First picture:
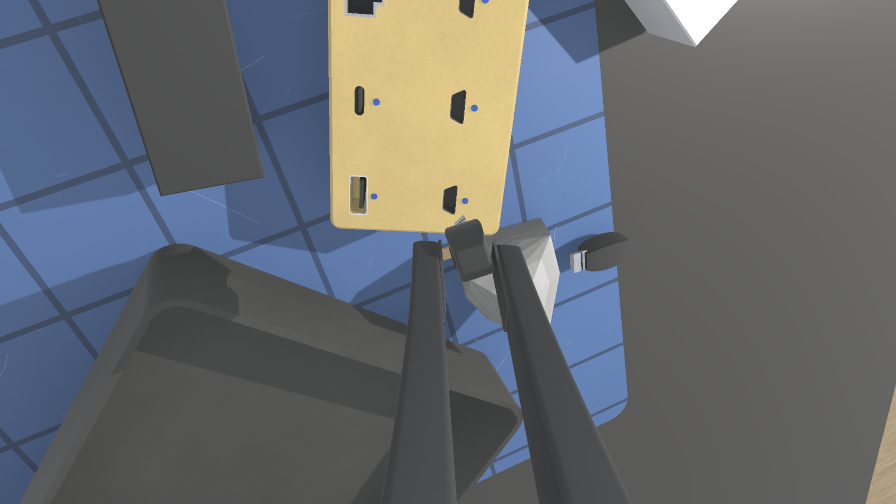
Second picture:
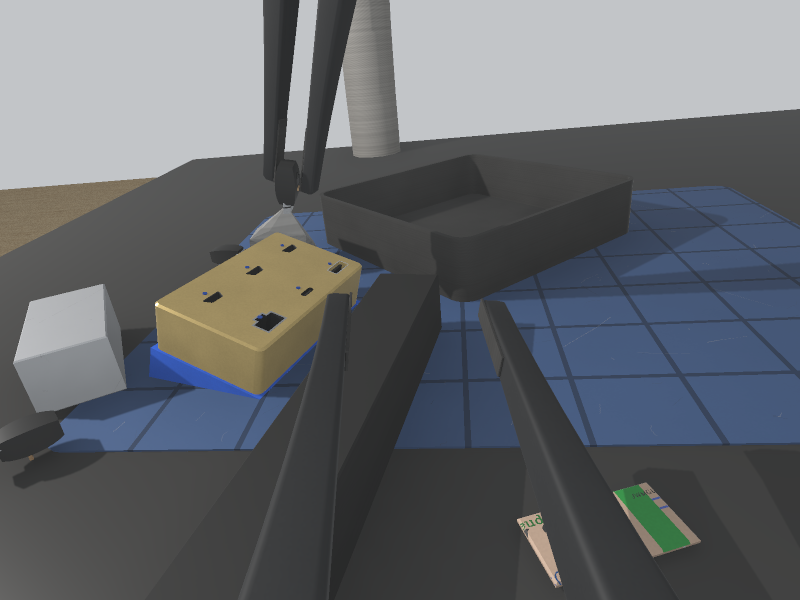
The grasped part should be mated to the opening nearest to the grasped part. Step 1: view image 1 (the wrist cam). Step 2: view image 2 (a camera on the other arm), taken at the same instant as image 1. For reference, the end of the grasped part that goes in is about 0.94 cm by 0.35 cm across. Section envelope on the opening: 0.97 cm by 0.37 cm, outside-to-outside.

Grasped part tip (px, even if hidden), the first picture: (462, 231)
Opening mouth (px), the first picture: (449, 200)
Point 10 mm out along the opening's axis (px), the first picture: (451, 213)
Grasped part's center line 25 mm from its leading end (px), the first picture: (474, 262)
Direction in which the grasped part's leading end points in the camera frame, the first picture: [-0.08, -0.34, 0.94]
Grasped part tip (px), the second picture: (288, 210)
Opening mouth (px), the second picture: (290, 248)
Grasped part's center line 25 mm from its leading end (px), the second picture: (286, 164)
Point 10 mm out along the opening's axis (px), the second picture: (291, 231)
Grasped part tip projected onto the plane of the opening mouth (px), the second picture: (286, 247)
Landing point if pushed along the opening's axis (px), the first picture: (458, 200)
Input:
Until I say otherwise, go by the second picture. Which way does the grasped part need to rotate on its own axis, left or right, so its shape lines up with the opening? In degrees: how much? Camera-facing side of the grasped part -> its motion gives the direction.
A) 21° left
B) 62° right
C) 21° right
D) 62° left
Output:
A
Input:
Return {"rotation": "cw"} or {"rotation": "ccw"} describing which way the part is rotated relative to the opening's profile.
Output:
{"rotation": "ccw"}
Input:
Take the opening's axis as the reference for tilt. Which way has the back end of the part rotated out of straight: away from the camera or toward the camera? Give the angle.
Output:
Toward the camera, 7°
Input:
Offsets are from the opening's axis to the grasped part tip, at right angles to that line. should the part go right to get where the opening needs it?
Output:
yes
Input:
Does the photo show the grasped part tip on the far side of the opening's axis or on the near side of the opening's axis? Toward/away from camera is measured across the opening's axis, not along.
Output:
Far side
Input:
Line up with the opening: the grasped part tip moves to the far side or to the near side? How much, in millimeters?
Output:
Near side, 1.5 mm
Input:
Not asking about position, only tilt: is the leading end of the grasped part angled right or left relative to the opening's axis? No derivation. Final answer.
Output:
Right
